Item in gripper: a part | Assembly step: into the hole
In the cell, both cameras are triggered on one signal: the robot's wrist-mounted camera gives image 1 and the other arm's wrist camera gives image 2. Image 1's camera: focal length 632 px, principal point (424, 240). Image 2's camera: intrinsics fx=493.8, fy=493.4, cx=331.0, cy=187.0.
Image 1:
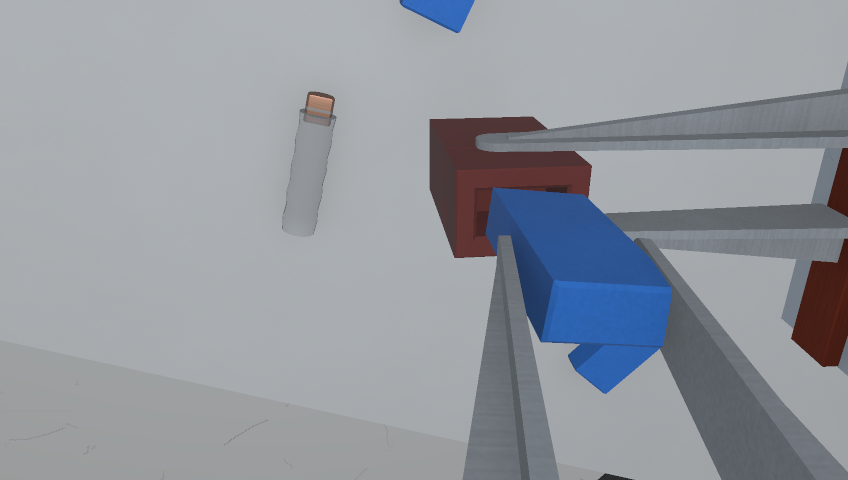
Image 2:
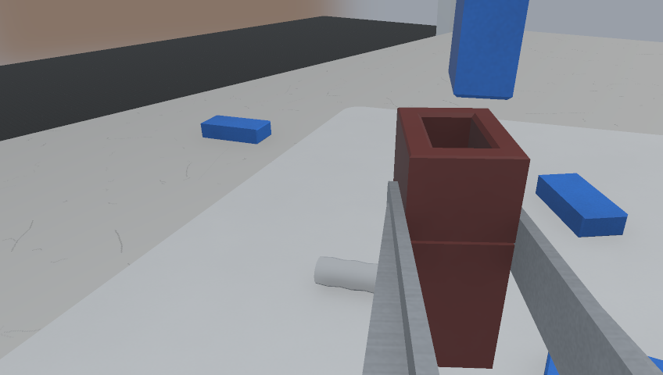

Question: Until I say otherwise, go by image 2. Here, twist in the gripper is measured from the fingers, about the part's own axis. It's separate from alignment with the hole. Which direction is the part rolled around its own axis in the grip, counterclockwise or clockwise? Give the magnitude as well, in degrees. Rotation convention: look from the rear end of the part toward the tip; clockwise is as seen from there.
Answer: clockwise, 6 degrees
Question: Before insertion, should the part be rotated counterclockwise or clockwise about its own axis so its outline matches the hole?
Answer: counterclockwise
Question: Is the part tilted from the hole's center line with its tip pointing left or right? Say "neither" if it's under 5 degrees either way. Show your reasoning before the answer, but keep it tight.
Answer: Tip at (476, 86)
10 mm back along its center line: (483, 37)
If it were straight, that would be at (482, 37)
The difference has a component of 0.8 px right
At about 5.21 px/mm, that's 0.8 / 5.21 = 0.2 mm
Its rear end leans asin(0.2 / 10) = 1° that way, so its tip points left
=> neither
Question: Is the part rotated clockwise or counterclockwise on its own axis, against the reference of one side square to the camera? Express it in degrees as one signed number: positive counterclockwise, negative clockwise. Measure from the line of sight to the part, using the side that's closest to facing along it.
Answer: +7
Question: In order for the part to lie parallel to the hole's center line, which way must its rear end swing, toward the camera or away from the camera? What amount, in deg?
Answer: toward, 1 degree
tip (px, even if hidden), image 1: (533, 213)
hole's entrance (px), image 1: (522, 213)
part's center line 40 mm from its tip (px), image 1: (596, 295)
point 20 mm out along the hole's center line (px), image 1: (546, 247)
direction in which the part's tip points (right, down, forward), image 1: [-0.10, -0.38, 0.92]
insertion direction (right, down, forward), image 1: [-0.11, -0.40, 0.91]
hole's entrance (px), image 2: (454, 128)
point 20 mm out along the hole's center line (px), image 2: (464, 32)
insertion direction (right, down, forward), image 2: [0.01, 0.90, 0.43]
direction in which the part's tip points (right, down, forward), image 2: [-0.01, 0.91, 0.42]
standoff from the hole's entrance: 9.2 mm
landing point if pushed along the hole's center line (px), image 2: (471, 128)
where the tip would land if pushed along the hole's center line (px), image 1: (523, 199)
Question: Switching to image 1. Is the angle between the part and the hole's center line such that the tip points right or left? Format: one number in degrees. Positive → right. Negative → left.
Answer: +1
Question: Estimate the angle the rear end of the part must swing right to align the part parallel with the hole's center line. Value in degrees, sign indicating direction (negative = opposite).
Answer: +1
